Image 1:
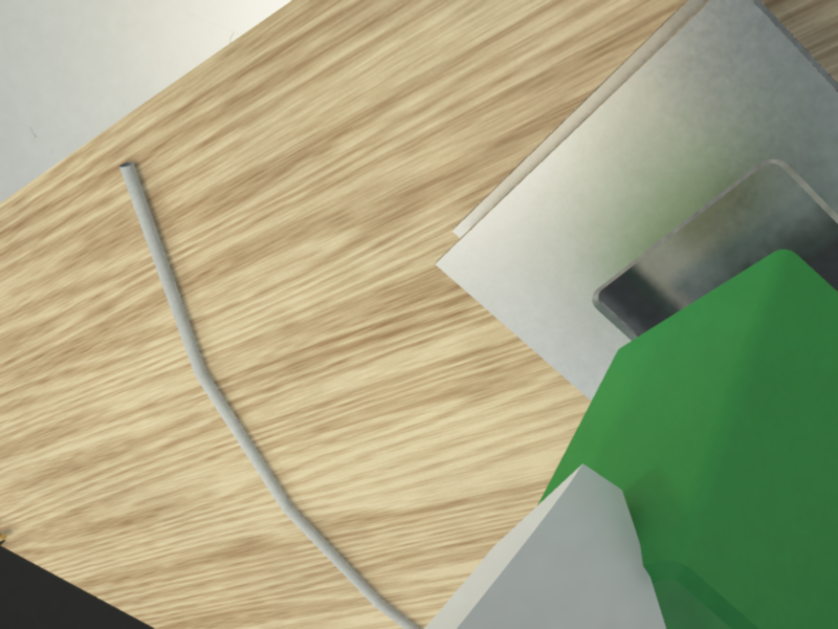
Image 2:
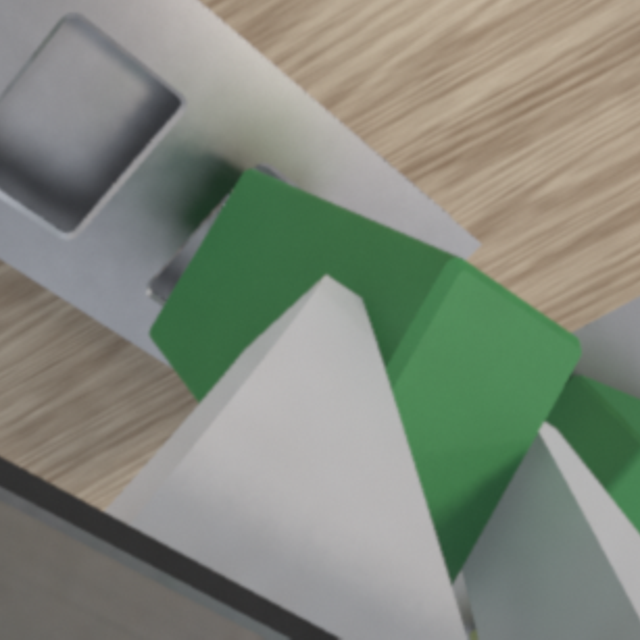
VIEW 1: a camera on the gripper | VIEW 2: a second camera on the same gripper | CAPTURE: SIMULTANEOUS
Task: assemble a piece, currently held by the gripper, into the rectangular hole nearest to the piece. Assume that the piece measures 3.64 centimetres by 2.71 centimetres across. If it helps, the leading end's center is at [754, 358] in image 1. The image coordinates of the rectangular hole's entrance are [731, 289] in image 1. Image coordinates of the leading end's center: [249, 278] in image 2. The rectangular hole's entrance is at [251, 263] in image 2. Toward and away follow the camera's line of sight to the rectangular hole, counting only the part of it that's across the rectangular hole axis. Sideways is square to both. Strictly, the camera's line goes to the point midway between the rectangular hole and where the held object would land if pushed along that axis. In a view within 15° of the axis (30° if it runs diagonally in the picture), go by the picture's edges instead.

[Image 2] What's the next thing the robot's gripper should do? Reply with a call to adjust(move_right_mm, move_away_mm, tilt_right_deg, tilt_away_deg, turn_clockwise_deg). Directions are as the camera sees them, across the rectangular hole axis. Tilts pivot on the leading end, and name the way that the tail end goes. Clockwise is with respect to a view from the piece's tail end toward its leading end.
adjust(1.5, 5.3, -17, 4, 4)
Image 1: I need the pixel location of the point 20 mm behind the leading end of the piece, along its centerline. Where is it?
[722, 451]
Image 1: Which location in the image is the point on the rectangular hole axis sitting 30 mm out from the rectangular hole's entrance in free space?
[747, 401]
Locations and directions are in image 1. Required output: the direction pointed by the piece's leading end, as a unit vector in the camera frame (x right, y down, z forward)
[0.49, -0.61, 0.62]
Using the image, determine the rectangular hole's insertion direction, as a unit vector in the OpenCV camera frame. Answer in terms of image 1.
[0.26, -0.53, 0.81]
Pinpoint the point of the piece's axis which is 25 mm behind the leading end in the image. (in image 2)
[320, 333]
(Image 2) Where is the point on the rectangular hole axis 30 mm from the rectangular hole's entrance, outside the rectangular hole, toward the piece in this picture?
[286, 352]
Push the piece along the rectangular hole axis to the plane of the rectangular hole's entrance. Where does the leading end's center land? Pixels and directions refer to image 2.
[236, 246]
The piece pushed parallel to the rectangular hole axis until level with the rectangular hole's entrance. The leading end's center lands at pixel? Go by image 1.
[746, 313]
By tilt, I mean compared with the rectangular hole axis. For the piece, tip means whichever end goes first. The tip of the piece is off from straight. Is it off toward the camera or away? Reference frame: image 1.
toward
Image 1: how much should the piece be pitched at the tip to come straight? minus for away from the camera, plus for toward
-4.5°
